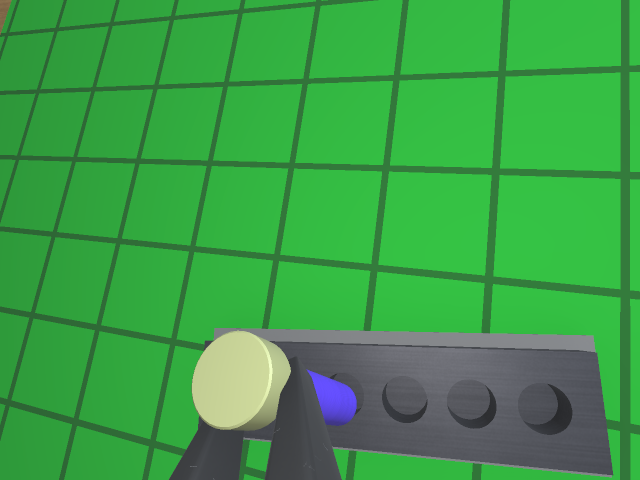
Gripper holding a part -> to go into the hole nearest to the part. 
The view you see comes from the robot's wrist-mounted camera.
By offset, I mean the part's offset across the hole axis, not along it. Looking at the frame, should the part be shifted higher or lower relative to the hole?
Higher
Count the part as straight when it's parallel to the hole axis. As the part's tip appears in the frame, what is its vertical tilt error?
Tip tilted down
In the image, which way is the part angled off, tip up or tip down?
Tip down
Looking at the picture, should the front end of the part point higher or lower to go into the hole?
higher
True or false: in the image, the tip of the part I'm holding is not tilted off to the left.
True
